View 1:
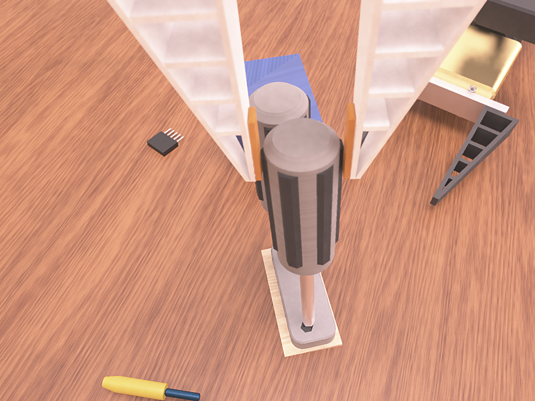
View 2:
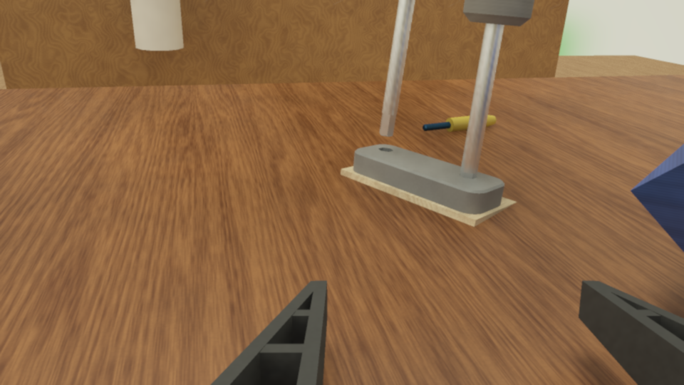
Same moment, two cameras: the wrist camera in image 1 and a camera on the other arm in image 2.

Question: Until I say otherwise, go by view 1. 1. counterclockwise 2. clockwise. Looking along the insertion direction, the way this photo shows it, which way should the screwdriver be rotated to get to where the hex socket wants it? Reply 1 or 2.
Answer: 1

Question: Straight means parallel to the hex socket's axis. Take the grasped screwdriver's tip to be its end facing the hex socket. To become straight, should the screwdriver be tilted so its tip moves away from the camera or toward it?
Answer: It should be tilted so its tip moves away from the camera.

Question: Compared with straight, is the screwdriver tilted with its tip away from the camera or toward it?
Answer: It's tilted with its tip toward the camera.

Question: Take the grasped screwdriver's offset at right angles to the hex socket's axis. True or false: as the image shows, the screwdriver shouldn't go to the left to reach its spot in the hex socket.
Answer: False
